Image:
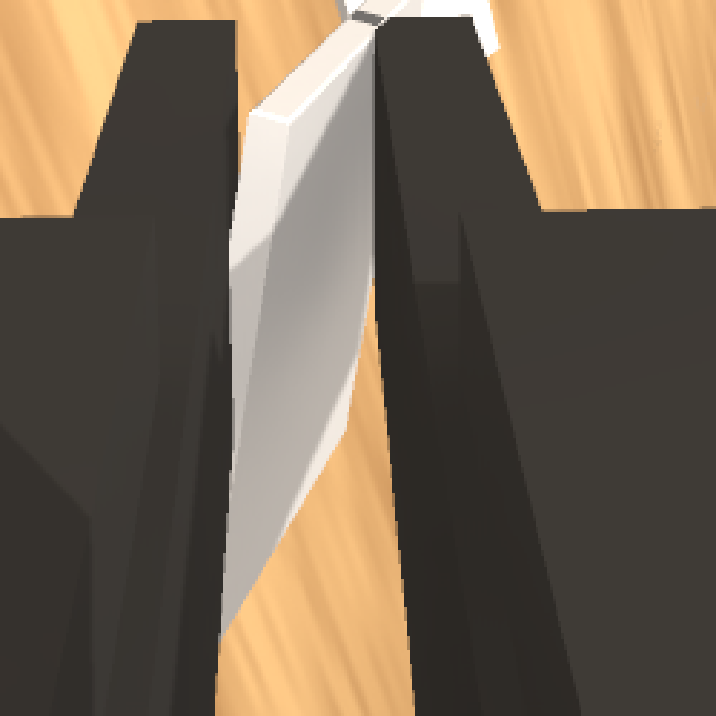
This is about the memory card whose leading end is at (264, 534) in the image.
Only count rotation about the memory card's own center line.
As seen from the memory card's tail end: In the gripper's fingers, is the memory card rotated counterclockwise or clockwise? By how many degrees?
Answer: 20° clockwise
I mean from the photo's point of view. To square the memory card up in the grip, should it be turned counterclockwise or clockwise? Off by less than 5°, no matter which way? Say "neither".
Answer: Counterclockwise
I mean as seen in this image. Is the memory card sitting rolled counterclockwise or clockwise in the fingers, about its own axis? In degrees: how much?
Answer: 20° clockwise
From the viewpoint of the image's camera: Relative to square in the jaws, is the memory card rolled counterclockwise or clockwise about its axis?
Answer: Clockwise
